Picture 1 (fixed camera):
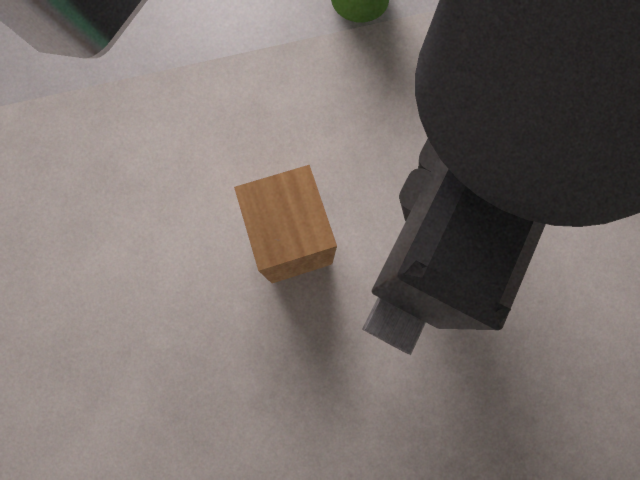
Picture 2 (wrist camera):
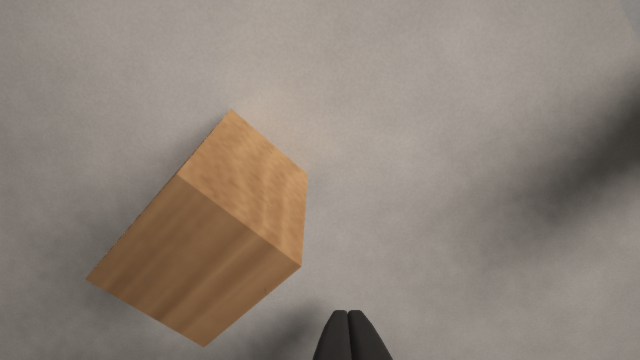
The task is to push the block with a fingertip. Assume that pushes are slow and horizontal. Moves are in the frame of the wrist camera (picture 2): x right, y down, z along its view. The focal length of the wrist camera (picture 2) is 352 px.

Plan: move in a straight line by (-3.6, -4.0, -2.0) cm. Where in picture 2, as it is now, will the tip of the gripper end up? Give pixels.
(236, 223)

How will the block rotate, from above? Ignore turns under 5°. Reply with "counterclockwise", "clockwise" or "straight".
clockwise
